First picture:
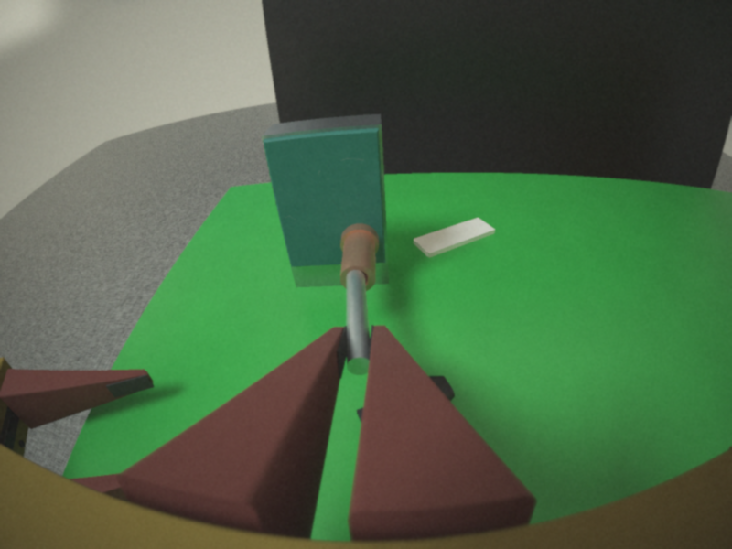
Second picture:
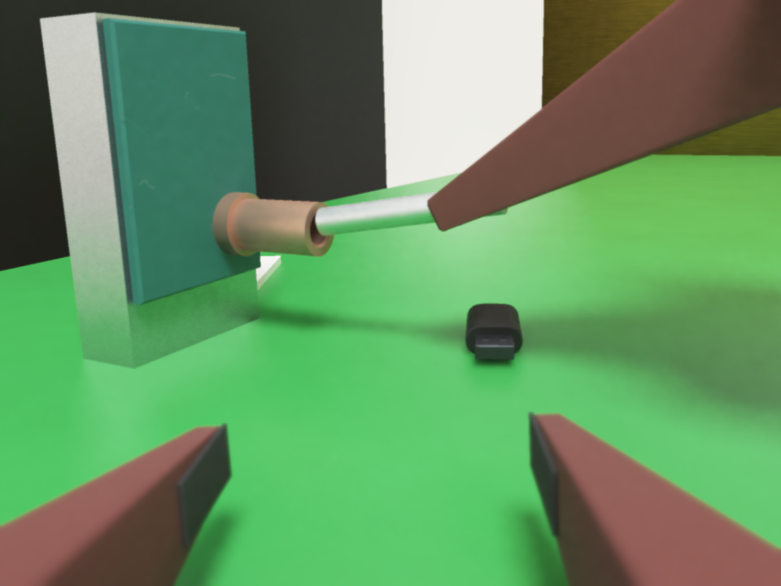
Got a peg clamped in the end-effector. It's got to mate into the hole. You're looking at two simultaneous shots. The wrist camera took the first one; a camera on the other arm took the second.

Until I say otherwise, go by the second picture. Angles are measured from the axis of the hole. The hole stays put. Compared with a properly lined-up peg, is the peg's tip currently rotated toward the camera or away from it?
The tip is rotated 2.5° toward the camera.

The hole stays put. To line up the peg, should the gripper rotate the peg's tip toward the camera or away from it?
Rotate the tip 2.5° away from the camera.

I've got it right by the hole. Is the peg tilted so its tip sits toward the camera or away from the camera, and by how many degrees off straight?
Tip toward the camera, 2.5°

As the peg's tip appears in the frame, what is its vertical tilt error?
Tip tilted down

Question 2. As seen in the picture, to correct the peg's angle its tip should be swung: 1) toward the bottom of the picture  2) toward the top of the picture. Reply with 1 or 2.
2

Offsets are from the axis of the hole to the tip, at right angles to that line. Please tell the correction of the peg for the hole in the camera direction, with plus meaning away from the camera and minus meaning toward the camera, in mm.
+1.4 mm

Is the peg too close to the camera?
Yes.

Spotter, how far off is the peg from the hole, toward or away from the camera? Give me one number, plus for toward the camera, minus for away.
+1.4 mm

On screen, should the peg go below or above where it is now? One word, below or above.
below
